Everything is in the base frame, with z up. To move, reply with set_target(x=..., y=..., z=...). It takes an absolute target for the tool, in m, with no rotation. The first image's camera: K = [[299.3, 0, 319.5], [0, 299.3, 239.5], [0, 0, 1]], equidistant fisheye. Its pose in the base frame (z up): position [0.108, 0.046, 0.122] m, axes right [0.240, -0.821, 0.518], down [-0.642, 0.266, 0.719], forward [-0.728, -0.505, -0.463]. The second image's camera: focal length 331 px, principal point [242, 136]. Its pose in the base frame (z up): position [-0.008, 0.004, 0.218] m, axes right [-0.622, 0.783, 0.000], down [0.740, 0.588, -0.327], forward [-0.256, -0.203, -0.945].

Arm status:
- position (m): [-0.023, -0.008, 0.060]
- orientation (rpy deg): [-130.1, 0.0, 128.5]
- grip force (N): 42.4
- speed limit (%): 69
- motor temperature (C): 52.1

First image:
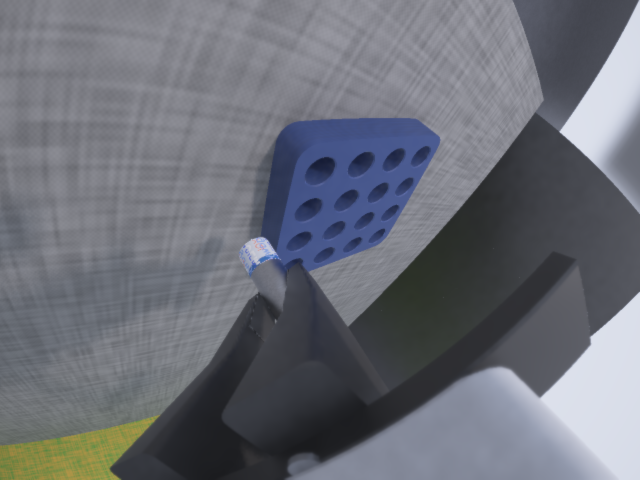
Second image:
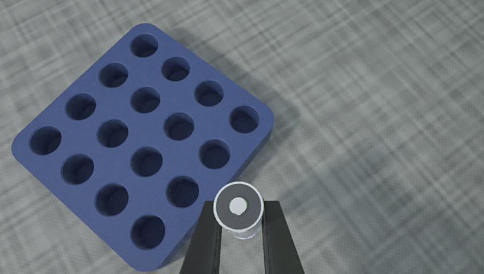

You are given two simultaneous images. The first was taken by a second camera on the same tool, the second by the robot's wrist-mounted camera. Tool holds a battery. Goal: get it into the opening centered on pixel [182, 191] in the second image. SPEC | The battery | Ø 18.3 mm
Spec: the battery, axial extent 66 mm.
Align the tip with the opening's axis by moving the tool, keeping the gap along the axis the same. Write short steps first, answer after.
Now at [-0.023, -0.008, 0.060]
Move by [0.008, -0.040, 0.000]
x: -0.023 + 0.008 = -0.015
y: -0.008 - 0.040 = -0.048
z: 0.060 + 0.000 = 0.060
Answer: set_target(x=-0.015, y=-0.048, z=0.060)
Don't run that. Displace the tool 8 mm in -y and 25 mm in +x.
set_target(x=0.002, y=-0.016, z=0.060)
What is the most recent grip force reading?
42.4 N
